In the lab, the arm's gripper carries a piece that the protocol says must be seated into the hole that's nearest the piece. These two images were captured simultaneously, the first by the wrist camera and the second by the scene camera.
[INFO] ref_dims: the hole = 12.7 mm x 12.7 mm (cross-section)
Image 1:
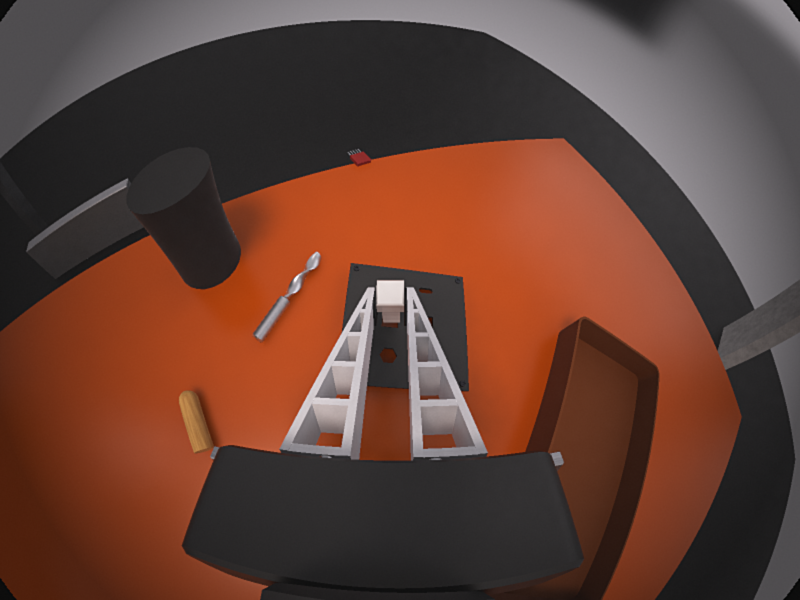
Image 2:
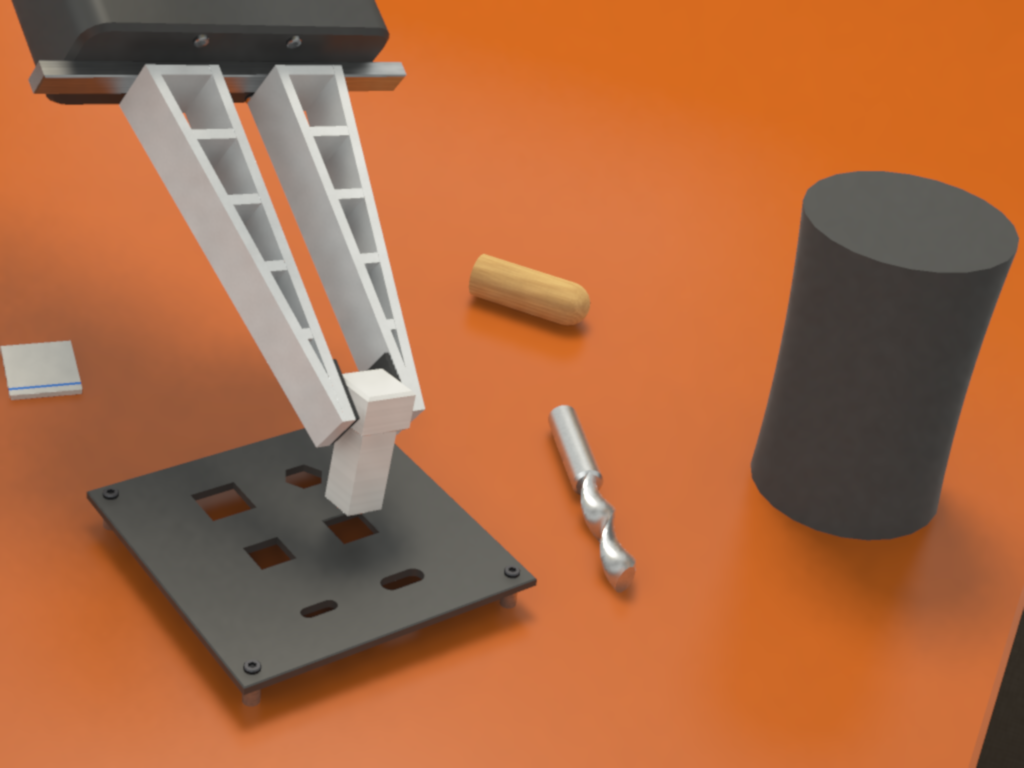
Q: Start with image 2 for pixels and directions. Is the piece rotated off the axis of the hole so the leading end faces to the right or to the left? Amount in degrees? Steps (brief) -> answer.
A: Leading end at (352, 503)
30 mm back along its center line: (369, 415)
If it were straight, that would be at (358, 422)
The difference has a component of 10.5 px to the right
At about 3.39 px/mm, that's 10.5 / 3.39 = 3.1 mm
Its top leans asin(3.1 / 30) = 6° that way, so its leading end points to the left
Answer: 6 degrees left
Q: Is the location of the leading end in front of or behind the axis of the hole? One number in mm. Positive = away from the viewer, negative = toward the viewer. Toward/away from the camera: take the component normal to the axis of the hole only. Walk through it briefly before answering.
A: Image 2: leading end at (352, 503), hole at (351, 526)
Image 1: leading end at (391, 315), hole at (390, 319)
Let g be the gap along the axis, d the offset away from image 2's camera, and s the offset to the right in image 2
s ≈ 0.0 mm
In image 2 it looks 6.8 mm out along the axis: 0.79 g + 0.61 d = 6.8
In image 1 it looks 3.4 mm out along the axis: 0.41 g - 0.87 d + 0.28 s = 3.4
Solving: g = 8.5 mm, d = 0.1 mm
Answer: 0.1
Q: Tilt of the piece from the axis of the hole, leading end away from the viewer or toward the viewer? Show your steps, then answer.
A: If it were straight, the piece would be seen about 53° from end-on
It's seen about 62° from end-on
Its top leans 62 - 53 = 9° away from the viewer, so its leading end points toward the viewer
Answer: Toward
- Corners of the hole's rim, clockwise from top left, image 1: (382, 311), (398, 312), (398, 327), (381, 326)
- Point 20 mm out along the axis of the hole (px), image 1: (394, 308)
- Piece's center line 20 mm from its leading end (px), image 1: (391, 304)
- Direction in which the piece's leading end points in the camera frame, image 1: [0.00, 0.40, 0.92]
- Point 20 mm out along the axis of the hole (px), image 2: (355, 473)
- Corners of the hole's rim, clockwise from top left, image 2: (323, 520), (358, 509), (379, 531), (344, 543)
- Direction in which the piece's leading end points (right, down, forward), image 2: [-0.20, 0.90, 0.39]
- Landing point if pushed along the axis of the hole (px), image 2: (351, 526)
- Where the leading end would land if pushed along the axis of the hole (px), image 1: (390, 319)
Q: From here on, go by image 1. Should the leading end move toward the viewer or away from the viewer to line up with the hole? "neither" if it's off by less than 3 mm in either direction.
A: neither
